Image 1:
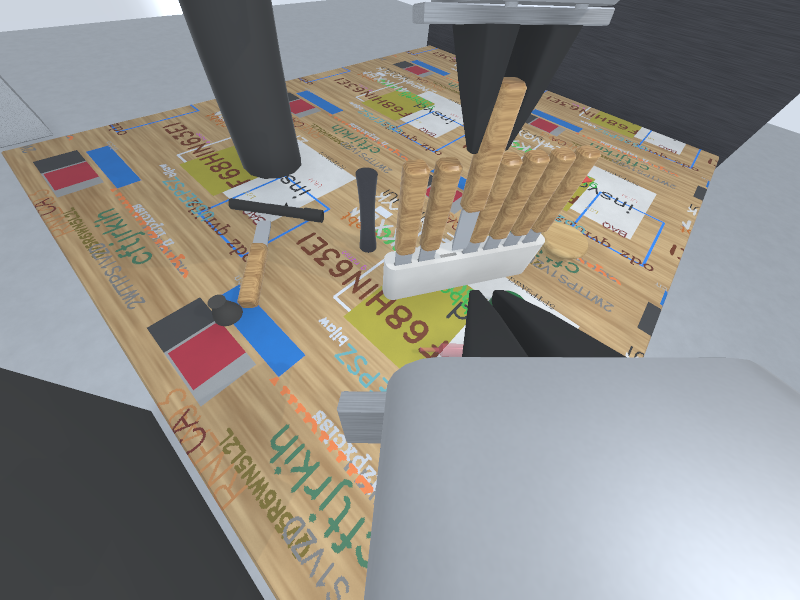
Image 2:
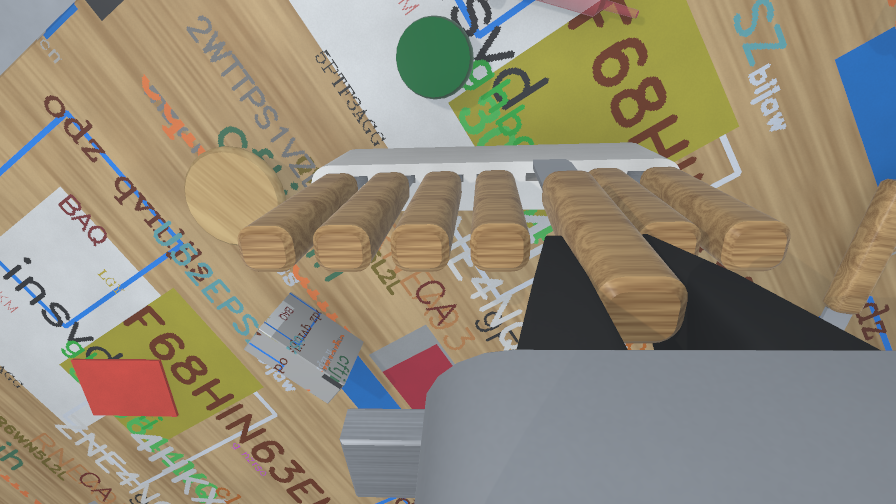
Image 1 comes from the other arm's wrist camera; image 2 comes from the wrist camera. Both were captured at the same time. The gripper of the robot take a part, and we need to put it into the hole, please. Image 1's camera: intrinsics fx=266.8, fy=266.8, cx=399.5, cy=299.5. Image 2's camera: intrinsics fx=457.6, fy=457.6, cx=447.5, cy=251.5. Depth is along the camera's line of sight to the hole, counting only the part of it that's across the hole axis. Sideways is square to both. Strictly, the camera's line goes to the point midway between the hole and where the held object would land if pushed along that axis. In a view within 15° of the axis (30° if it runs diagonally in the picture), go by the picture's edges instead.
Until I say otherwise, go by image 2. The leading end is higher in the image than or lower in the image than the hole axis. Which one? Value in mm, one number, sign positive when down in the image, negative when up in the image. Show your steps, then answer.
Leading end at (549, 160), hole at (544, 176)
Gap along the axis ≈ 18.7 mm
Pushed straight in, it lands at (543, 152)
Its miss has a component of 24.0 px up in the image
Scale that way ≈ 2.24 px/mm
Offset = 24.0 / 2.24 = 10.7 mm
Answer: -10.7
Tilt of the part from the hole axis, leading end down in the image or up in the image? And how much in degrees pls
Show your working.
Leading end at (549, 160)
50 mm back along its center line: (572, 200)
If it were straight, that would be at (570, 190)
The difference has a component of 9.3 px down in the image
At about 3.22 px/mm, that's 9.3 / 3.22 = 2.9 mm
Its tail end leans asin(2.9 / 50) = 3° that way, so its leading end points up in the image
Answer: up, 3°
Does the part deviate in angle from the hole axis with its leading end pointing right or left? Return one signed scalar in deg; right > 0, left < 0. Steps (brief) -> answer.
Leading end at (549, 160)
50 mm back along its center line: (572, 200)
If it were straight, that would be at (570, 190)
The difference has a component of 3.4 px right
At about 3.34 px/mm, that's 3.4 / 3.34 = 1.0 mm
Its tail end leans asin(1.0 / 50) = 1° that way, so its leading end points left
Answer: -1
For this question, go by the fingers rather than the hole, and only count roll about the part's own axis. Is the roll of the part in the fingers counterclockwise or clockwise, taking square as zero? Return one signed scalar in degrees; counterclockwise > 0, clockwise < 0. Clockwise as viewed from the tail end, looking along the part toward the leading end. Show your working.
Across its leading end, its midline runs from (533, 160) to (565, 160)
Square in the fingers, that would run from (533, 160) to (565, 160)
So it's rolled about 0°
Answer: 0
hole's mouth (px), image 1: (448, 255)
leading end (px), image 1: (458, 249)
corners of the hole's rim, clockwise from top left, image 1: (439, 255), (455, 252), (457, 255), (440, 257)
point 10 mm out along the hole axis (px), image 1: (450, 247)
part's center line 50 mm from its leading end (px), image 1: (475, 196)
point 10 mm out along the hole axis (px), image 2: (546, 181)
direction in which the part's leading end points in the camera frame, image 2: [0.06, -0.42, 0.90]
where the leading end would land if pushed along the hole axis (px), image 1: (453, 263)
